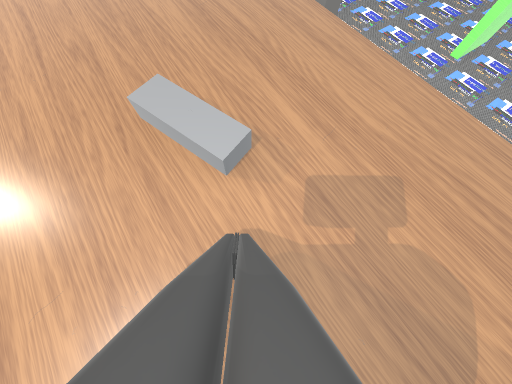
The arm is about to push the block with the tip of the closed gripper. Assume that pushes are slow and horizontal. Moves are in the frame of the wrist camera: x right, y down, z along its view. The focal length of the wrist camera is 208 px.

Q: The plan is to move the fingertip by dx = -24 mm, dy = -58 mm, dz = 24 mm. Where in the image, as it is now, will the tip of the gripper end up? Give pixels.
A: [201, 137]

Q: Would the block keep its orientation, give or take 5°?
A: No.

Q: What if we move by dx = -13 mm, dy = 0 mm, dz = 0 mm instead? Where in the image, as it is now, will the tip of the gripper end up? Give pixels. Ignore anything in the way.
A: [209, 244]

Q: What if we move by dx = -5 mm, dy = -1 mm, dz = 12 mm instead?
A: [229, 236]
